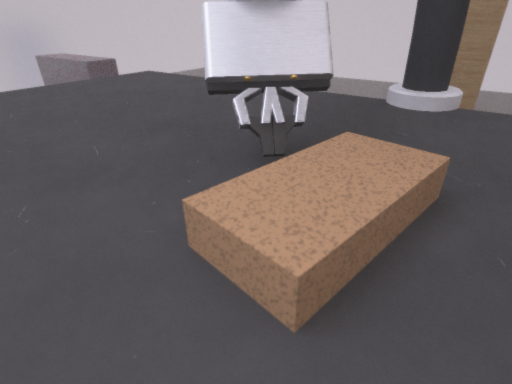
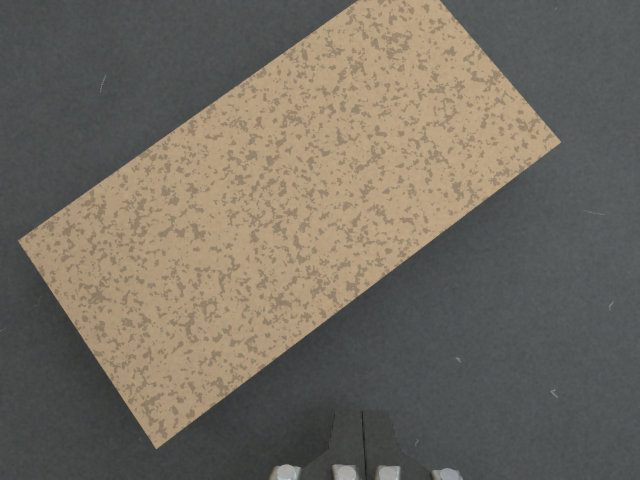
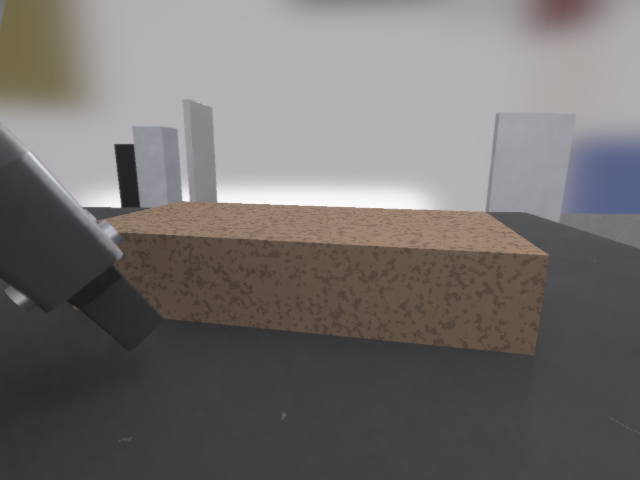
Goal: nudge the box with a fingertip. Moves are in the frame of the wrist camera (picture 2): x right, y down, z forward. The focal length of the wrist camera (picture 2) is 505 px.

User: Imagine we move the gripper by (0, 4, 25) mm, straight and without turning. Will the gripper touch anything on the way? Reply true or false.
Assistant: true

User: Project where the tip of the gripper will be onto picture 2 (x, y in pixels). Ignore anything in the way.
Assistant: (356, 406)

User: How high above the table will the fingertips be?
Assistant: -11 mm
